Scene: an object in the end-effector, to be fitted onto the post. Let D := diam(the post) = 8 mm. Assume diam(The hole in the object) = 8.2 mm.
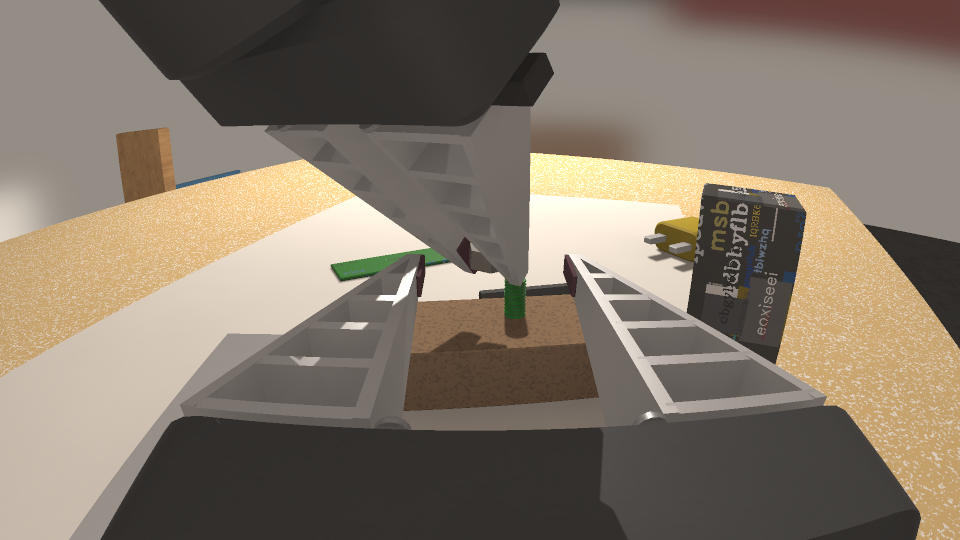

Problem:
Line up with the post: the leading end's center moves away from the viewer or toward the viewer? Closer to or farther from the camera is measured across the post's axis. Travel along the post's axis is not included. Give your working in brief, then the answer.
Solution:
Leading end at (488, 265), post at (515, 279)
Gap along the axis ≈ 6.9 mm
Pushed straight on, it lands at (488, 284)
Its miss has a component of 5.2 px toward the viewer
Scale that way ≈ 1.04 px/mm
Offset = 5.2 / 1.04 = 5.0 mm
=> away

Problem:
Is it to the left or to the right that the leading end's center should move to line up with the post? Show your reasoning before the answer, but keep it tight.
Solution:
Leading end at (488, 265), post at (515, 279)
Gap along the axis ≈ 6.9 mm
Pushed straight on, it lands at (488, 284)
Its miss has a component of 26.9 px to the left
Scale that way ≈ 2.84 px/mm
Offset = 26.9 / 2.84 = 9.5 mm
=> right

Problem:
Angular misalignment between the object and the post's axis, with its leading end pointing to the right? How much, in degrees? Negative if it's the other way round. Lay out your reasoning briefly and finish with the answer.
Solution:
Leading end at (488, 265)
10 mm back along its center line: (490, 238)
If it were straight, that would be at (488, 237)
The difference has a component of 1.9 px to the right
At about 2.97 px/mm, that's 1.9 / 2.97 = 0.6 mm
Its top leans asin(0.6 / 10) = 3° that way, so its leading end points to the left
=> -3

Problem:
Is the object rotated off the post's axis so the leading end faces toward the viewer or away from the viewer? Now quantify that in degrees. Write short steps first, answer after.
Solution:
If it were straight, the object would be seen about 70° from end-on
It's seen about 68° from end-on
Its top leans 70 - 68 = 2° toward the viewer, so its leading end points away from the viewer
=> away, 2°

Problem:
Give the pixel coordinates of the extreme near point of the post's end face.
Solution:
(515, 283)

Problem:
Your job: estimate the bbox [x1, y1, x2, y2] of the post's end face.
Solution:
[504, 275, 526, 283]

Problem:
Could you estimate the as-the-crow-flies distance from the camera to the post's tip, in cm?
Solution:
18.5 cm

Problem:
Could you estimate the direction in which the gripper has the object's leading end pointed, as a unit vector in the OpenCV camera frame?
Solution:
[-0.05, 0.92, 0.38]
